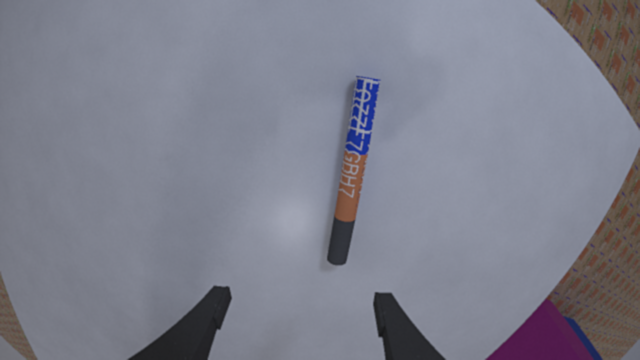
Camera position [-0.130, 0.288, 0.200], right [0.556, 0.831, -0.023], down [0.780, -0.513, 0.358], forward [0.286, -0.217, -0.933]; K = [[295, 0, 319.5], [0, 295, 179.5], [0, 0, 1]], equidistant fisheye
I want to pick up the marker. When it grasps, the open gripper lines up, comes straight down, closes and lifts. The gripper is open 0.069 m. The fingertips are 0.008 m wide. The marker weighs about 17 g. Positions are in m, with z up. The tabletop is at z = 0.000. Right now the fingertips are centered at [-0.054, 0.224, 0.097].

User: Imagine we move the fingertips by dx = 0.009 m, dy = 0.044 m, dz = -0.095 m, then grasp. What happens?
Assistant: It's held firmly, and lifts cleanly.

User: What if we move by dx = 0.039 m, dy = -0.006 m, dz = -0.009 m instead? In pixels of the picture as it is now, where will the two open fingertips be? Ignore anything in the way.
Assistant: [273, 328] and [392, 329]

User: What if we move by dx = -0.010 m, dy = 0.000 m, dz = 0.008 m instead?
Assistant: [212, 288] and [364, 296]

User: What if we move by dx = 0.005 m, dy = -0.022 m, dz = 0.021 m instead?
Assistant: [198, 340] and [342, 352]

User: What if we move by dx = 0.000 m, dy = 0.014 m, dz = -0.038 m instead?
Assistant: [265, 239] and [386, 241]
